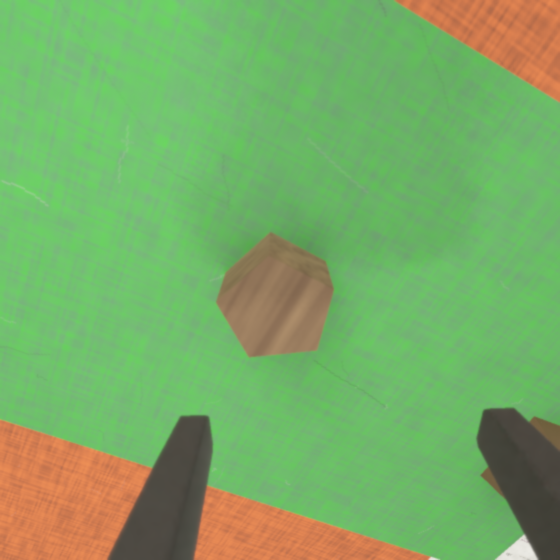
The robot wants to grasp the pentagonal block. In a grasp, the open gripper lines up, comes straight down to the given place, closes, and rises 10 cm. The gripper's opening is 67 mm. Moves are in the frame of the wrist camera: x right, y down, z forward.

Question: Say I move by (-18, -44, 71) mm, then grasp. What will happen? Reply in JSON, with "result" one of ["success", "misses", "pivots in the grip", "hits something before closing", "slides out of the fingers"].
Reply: {"result": "success"}
